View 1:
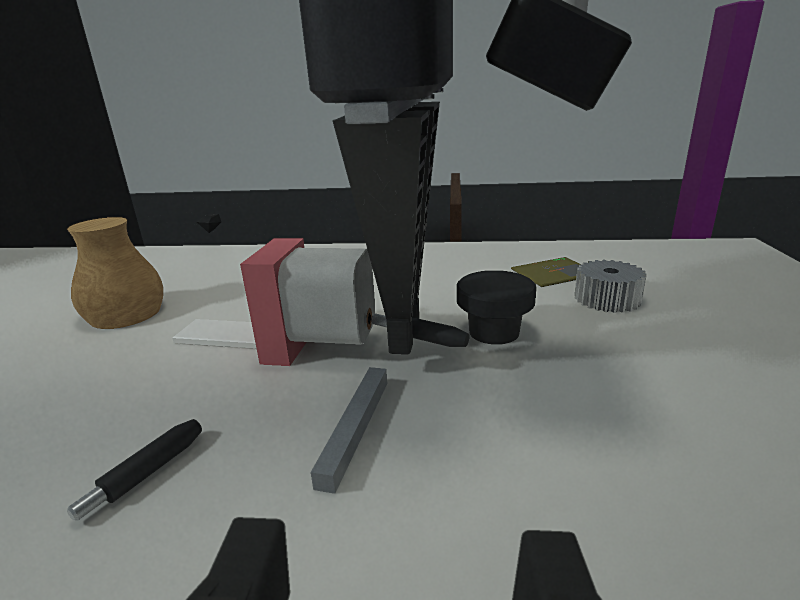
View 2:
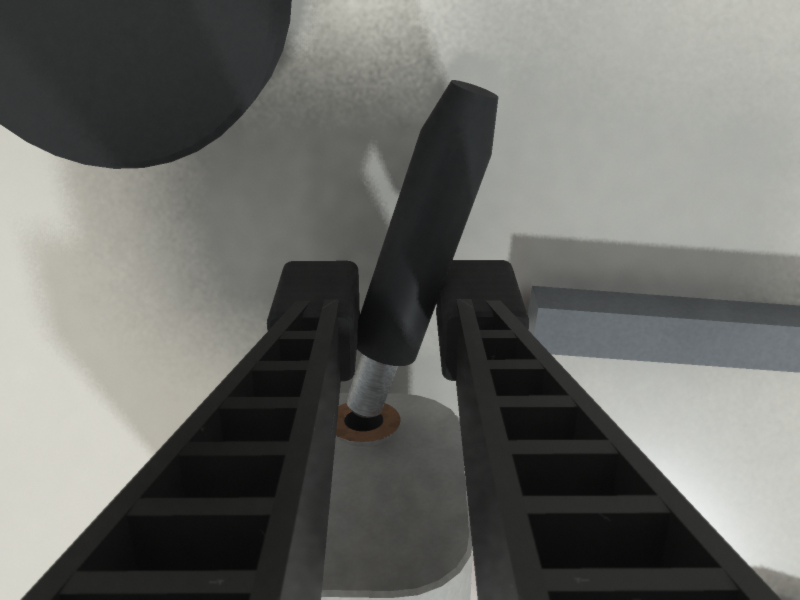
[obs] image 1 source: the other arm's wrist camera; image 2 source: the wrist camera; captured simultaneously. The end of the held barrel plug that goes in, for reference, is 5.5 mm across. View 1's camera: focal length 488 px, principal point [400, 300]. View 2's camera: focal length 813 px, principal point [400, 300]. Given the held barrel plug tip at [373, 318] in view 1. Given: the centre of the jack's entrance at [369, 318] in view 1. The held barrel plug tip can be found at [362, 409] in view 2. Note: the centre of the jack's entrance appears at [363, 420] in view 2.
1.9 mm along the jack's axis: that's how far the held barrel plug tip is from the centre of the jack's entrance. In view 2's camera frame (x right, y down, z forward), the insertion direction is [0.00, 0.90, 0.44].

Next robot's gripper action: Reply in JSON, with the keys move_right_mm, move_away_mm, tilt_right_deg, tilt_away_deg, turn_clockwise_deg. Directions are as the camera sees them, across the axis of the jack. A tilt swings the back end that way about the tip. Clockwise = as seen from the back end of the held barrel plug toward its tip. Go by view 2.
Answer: {"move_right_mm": 0.2, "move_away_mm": 0.0, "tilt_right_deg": -18, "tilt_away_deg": 0, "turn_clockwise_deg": 0}
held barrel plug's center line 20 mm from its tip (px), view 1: [409, 326]
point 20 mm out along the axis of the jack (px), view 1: [409, 320]
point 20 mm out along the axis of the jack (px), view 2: [360, 299]
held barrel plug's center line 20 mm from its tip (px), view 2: [403, 292]
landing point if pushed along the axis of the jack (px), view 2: [362, 420]
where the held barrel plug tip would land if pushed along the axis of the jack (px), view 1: [369, 318]
